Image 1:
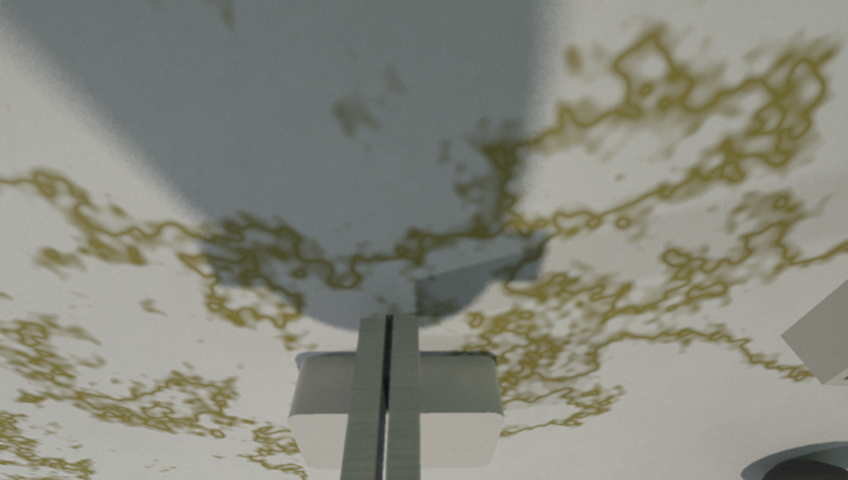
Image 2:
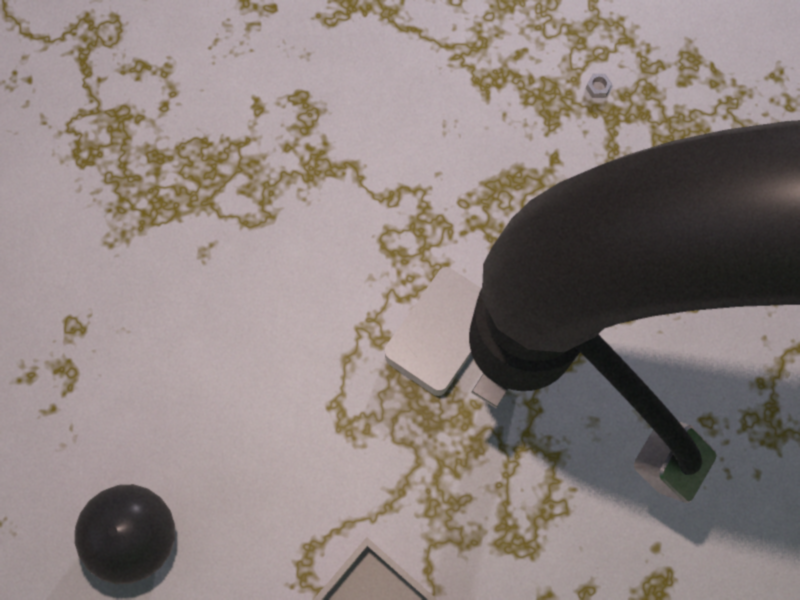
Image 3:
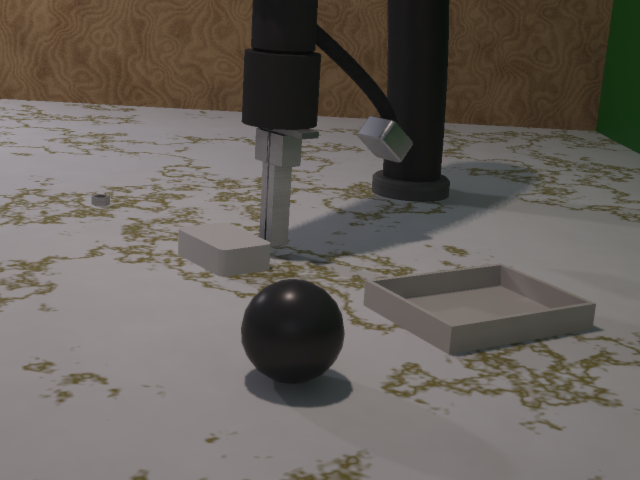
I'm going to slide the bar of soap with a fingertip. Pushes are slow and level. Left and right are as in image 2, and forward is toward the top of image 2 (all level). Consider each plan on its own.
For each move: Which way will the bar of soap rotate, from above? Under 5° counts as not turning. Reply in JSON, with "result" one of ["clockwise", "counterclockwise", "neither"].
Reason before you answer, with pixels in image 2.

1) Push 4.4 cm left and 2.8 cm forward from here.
Center of mass: (442, 331)
Path: (506, 372) to (442, 332)
The line of the push goes through the center of mass.
That leaves almost no lever to turn it.
Answer: {"result": "neither"}

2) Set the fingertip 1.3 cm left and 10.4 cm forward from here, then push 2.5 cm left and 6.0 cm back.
Center of mass: (442, 331)
Path: (483, 229) to (450, 310)
The line of the push goes through the center of mass.
That leaves almost no lever to turn it.
Answer: {"result": "neither"}

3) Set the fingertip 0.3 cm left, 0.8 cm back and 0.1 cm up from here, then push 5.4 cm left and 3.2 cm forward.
Center of mass: (442, 331)
Path: (501, 383) to (423, 338)
Looking along the push, its line passes 1.1 cm left of the center of mass.
Pushing on the left turns it clockwise.
Answer: {"result": "clockwise"}

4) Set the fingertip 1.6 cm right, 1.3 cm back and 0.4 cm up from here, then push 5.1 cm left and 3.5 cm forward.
Center of mass: (442, 331)
Path: (530, 390) to (456, 340)
The line of the push goes through the center of mass.
That leaves almost no lever to turn it.
Answer: {"result": "neither"}

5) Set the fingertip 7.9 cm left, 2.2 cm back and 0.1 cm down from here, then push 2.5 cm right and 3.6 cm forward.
Center of mass: (442, 331)
Path: (391, 404) to (427, 353)
The line of the push goes through the center of mass.
That leaves almost no lever to turn it.
Answer: {"result": "neither"}
